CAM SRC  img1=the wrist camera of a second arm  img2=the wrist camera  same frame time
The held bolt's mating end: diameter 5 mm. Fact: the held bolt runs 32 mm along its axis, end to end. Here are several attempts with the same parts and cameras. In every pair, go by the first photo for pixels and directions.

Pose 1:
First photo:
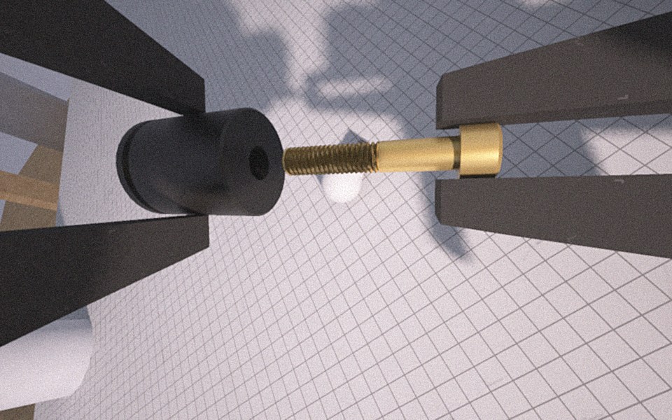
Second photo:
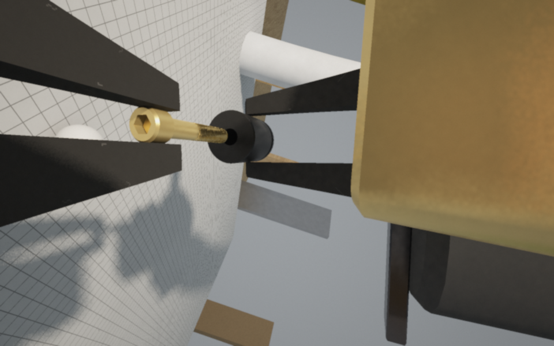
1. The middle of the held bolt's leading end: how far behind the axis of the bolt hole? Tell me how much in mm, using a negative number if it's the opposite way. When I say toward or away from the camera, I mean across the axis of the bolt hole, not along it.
0

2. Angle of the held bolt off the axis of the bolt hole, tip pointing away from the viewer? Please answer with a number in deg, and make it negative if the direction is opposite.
0

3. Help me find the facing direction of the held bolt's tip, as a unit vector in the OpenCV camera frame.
[-0.94, -0.01, 0.34]

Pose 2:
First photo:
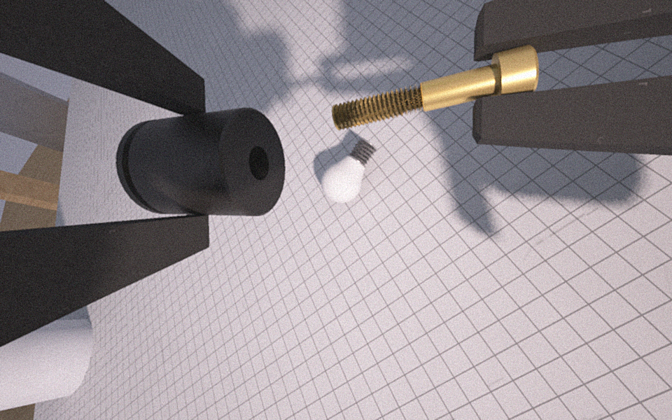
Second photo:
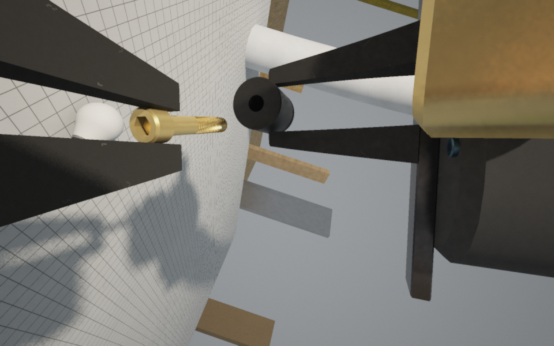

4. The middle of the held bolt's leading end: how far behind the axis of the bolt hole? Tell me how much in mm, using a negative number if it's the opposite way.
10

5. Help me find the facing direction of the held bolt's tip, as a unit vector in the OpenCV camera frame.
[-0.93, 0.11, 0.34]

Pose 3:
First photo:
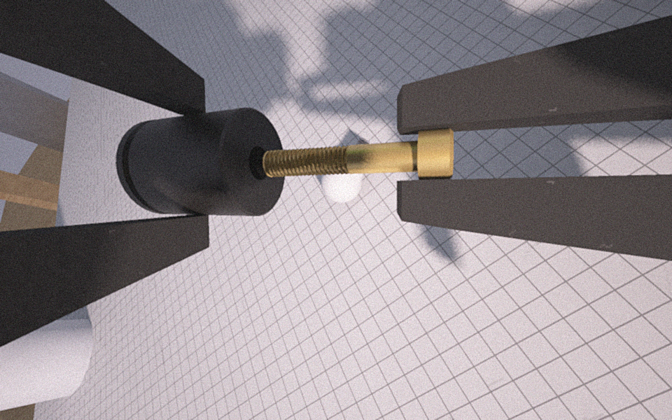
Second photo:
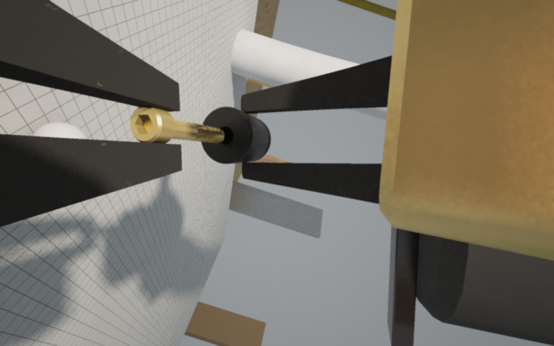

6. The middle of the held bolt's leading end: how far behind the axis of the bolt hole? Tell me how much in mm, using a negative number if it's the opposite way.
2

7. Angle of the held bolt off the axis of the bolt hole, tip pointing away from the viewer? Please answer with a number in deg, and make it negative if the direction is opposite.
1

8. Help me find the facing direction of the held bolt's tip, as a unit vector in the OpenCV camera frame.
[-0.94, -0.01, 0.35]
